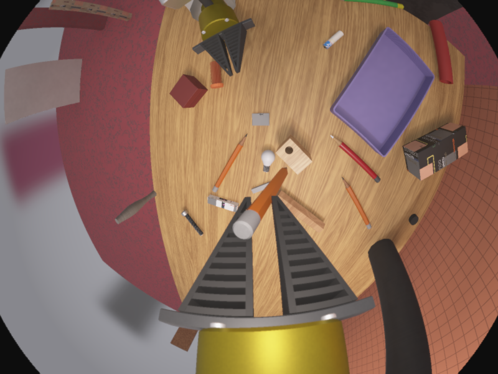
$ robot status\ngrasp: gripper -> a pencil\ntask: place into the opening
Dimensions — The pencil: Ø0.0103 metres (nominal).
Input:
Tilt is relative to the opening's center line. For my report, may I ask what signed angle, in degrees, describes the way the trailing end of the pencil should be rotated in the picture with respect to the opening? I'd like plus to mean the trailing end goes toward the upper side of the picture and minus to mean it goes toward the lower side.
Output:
-6°
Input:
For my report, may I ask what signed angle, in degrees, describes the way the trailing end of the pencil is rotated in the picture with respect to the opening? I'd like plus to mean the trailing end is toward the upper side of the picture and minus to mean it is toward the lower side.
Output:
+6°
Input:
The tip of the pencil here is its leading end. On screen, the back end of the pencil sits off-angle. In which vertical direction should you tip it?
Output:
Down
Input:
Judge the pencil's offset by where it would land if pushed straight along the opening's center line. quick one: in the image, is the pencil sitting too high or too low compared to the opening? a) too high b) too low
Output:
b
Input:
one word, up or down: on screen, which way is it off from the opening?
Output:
down
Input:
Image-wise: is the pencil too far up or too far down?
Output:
Too far down
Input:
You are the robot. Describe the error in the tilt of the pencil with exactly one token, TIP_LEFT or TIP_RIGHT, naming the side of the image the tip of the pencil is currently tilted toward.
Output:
TIP_RIGHT
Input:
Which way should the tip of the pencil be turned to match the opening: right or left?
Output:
Left
